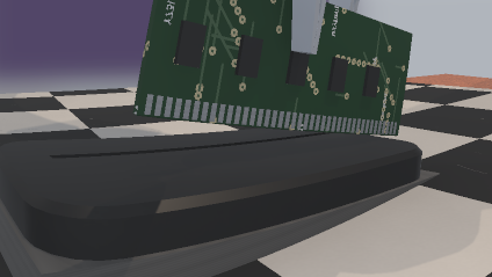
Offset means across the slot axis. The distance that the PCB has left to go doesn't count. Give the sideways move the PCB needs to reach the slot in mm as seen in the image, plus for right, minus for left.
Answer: -18.2 mm
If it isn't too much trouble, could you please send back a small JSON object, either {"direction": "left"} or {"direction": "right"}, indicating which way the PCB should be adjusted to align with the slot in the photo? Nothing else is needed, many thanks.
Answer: {"direction": "left"}
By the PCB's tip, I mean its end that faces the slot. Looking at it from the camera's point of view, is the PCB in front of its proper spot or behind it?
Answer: front
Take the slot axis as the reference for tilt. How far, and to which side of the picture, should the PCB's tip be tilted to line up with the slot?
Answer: 7° to the right
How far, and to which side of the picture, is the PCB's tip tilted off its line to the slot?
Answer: 7° to the left
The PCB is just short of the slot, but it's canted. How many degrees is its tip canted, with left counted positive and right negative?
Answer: +7°
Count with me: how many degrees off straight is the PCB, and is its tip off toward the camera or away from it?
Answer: 4 degrees, toward the camera.
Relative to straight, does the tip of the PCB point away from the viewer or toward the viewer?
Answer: toward
